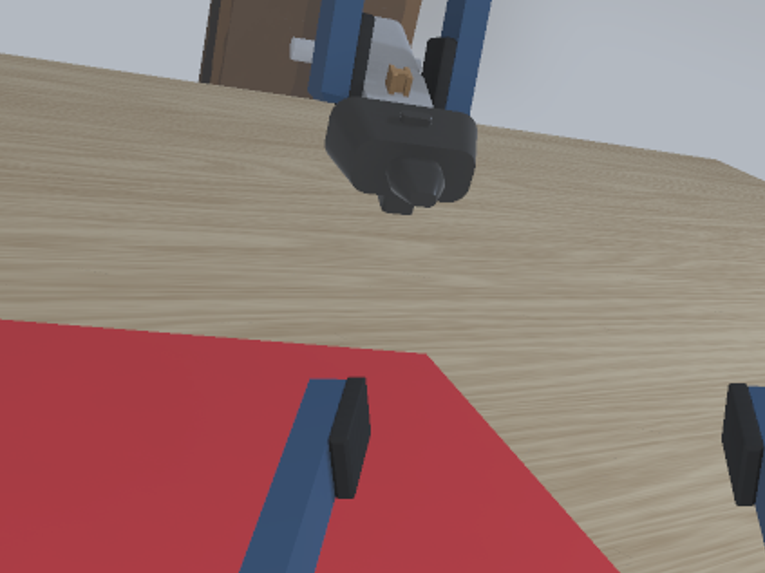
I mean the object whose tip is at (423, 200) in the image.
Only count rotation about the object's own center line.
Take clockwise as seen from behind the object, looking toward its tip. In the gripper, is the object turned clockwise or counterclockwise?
clockwise

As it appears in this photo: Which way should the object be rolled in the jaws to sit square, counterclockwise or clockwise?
clockwise

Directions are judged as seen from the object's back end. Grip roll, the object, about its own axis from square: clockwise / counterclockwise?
clockwise

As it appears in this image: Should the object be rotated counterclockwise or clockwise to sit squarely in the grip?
clockwise

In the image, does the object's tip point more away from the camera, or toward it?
toward
